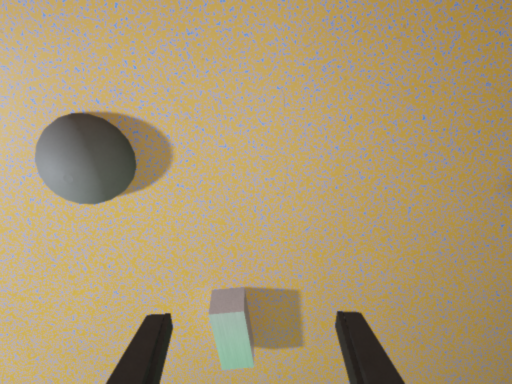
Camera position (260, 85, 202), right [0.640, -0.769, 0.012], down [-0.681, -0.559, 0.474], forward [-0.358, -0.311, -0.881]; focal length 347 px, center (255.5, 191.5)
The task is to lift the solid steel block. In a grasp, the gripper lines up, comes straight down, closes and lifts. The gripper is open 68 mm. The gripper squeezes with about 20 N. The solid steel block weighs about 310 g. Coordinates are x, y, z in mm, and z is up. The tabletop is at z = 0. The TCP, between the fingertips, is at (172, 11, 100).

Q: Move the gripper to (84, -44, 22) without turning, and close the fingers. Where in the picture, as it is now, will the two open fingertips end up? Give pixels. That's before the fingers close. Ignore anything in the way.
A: (189, 333) and (279, 332)

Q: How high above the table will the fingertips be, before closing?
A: 22 mm

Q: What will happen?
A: It's held firmly, and lifts cleanly.
